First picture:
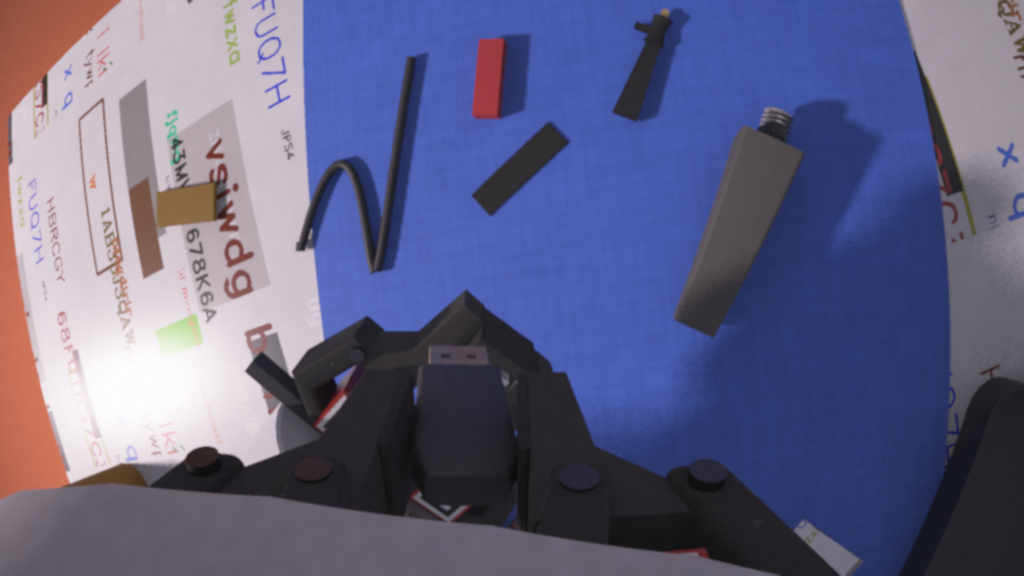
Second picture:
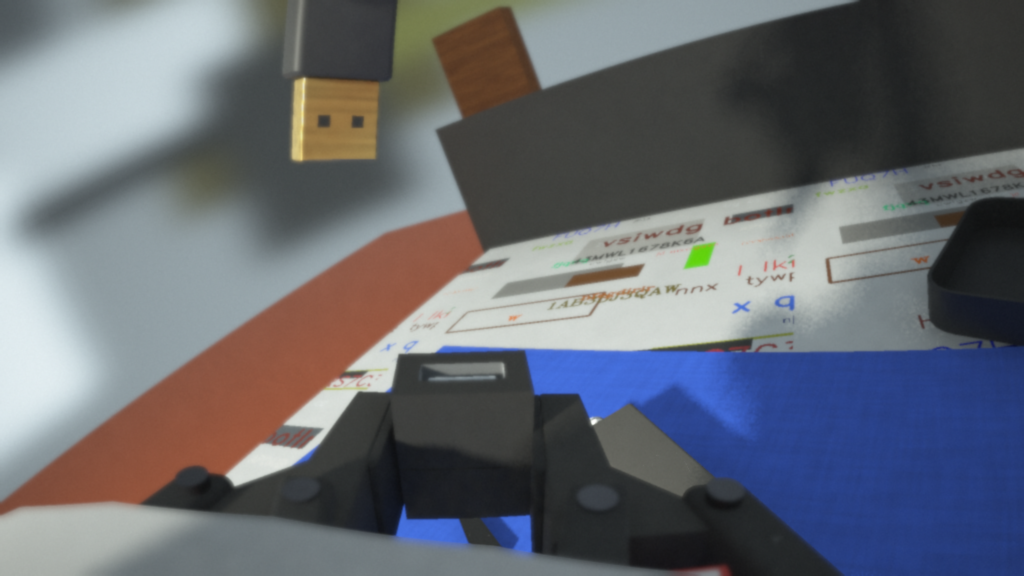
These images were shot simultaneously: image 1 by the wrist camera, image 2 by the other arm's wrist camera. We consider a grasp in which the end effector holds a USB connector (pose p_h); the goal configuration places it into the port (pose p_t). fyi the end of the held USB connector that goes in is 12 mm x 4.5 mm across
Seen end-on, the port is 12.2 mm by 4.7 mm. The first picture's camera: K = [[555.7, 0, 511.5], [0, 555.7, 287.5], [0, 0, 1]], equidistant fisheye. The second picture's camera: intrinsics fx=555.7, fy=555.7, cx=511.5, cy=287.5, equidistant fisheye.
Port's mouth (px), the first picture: [495, 374]

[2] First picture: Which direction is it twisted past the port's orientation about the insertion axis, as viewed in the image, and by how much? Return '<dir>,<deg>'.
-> counterclockwise,35
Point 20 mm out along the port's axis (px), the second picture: [457, 237]
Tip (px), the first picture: [457, 355]
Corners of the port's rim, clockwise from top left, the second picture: [420, 364], [502, 362], [505, 378], [418, 380]
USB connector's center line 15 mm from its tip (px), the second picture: [338, 59]
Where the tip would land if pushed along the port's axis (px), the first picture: [467, 306]
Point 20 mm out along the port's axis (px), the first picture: [493, 412]
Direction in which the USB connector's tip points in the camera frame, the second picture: [-0.06, 0.96, 0.26]
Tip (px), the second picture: [334, 160]

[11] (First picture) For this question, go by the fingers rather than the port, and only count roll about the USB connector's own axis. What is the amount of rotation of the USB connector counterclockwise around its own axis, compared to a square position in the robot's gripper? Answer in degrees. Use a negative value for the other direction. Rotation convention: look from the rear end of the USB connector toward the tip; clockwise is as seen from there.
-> -3

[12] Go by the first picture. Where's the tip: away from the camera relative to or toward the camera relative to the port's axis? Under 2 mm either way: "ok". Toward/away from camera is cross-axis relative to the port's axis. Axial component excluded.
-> Toward

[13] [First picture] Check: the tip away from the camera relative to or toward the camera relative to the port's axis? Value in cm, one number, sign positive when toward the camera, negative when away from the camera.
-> 1.92
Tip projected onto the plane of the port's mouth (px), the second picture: [350, 338]

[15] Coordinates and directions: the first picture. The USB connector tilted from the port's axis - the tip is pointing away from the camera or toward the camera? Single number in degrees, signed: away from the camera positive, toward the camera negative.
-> 3

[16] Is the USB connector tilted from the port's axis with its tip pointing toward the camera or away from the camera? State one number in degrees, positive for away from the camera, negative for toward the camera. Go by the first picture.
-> 3
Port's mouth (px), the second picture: [461, 371]
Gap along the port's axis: 2.92 cm

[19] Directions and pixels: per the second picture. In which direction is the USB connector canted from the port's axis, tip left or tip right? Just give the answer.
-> Left

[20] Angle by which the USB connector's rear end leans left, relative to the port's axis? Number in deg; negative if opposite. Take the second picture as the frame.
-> -5
